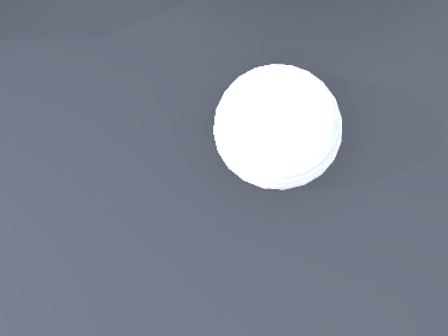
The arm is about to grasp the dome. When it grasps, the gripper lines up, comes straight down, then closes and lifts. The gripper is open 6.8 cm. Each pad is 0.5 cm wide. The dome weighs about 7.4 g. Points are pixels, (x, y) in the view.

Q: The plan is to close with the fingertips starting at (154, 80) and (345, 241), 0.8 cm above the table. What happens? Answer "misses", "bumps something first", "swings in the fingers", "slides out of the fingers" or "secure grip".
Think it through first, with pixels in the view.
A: Way in: clear.
The fingers overlap it by 0.5 cm from their tips.
They meet a corner or a slope.
That's too steep for friction to hold.
Answer: slides out of the fingers
